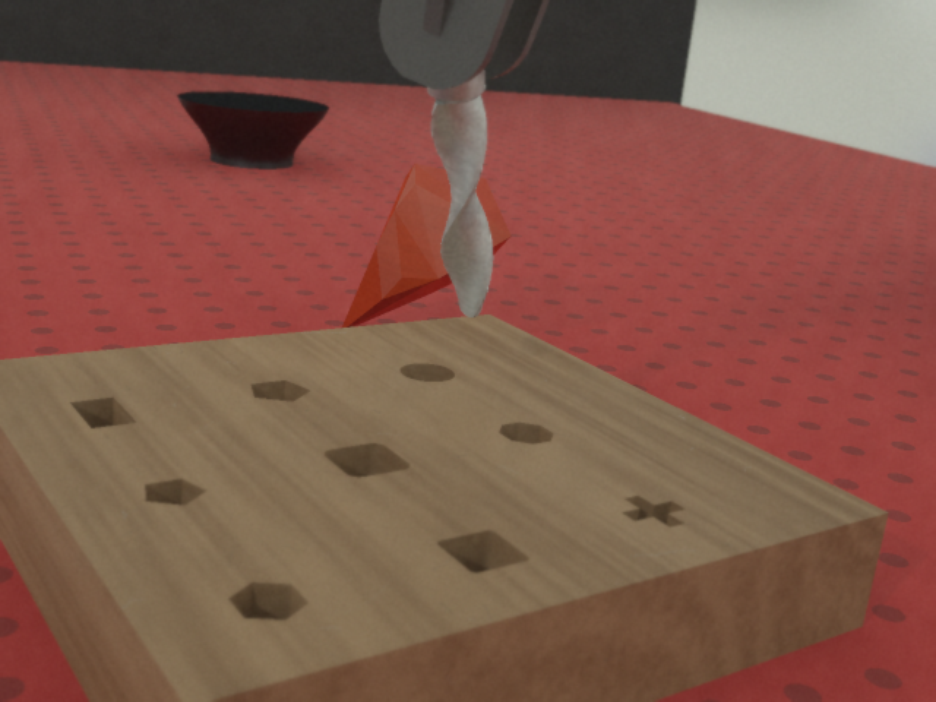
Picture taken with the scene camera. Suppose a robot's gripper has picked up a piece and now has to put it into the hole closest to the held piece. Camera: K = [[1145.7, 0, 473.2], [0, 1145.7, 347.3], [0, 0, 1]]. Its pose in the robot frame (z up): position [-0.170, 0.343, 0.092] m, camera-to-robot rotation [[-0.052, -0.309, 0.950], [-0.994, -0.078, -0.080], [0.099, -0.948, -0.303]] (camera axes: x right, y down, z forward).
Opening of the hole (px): (427, 372)
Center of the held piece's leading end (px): (470, 303)
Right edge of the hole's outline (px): (454, 375)
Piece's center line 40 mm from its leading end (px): (457, 101)
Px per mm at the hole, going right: 5.3
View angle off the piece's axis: 57°
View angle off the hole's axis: 71°
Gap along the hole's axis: 1.5 cm
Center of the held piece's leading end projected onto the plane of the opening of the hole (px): (462, 376)
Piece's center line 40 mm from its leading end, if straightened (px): (492, 84)
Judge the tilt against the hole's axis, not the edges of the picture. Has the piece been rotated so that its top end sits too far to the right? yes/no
no
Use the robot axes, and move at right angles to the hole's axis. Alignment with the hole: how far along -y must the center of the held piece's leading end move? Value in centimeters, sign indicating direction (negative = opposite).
-0.7
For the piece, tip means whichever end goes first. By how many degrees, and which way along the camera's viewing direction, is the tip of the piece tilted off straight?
18° away from the camera
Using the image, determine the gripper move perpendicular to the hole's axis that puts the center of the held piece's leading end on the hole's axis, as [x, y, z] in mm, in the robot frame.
[1.1, 6.7, 0.0]
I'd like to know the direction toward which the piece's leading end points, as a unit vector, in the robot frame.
[0.29, -0.16, -0.94]
